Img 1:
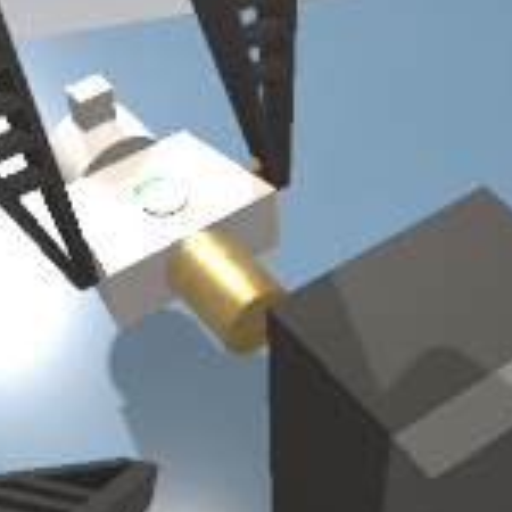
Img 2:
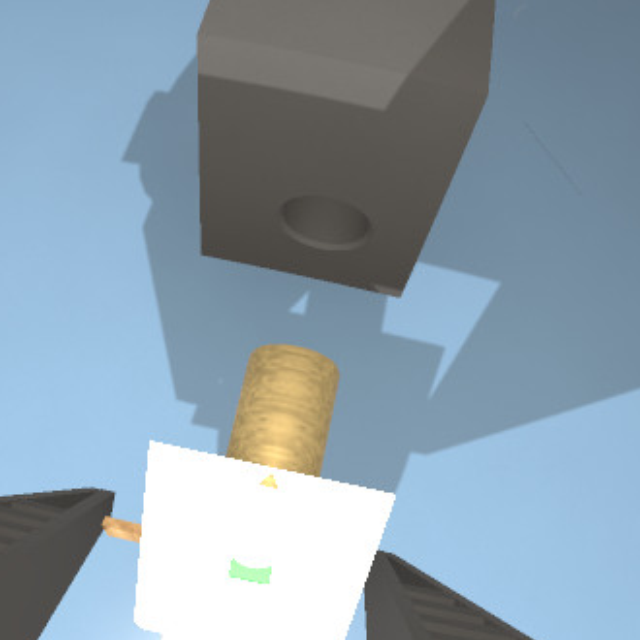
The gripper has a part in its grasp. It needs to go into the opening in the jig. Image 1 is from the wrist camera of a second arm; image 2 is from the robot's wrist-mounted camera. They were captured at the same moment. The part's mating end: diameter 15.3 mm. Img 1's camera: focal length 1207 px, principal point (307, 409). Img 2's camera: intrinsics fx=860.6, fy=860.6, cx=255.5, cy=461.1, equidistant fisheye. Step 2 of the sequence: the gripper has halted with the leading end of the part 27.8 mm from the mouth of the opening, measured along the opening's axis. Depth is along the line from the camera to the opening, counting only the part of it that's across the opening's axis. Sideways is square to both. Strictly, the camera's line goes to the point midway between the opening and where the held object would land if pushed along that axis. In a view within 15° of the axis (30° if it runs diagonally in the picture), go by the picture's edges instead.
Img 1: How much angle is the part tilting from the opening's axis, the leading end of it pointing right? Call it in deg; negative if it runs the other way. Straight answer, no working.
+0.2

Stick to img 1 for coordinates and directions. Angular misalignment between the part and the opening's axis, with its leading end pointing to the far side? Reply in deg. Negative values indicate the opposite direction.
-0.5
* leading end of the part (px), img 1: (260, 323)
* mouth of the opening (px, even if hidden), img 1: (354, 422)
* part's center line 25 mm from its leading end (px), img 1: (184, 245)
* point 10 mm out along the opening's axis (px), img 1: (319, 385)
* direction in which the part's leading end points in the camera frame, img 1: [0.60, 0.64, -0.48]
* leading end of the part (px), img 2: (295, 363)
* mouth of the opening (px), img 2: (324, 224)
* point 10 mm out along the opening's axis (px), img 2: (314, 271)
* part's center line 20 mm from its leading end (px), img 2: (270, 478)
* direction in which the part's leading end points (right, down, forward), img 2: [0.21, -0.94, 0.27]
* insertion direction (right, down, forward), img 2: [0.21, -0.94, 0.28]
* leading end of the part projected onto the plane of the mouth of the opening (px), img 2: (325, 223)
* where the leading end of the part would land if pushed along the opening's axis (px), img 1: (354, 421)
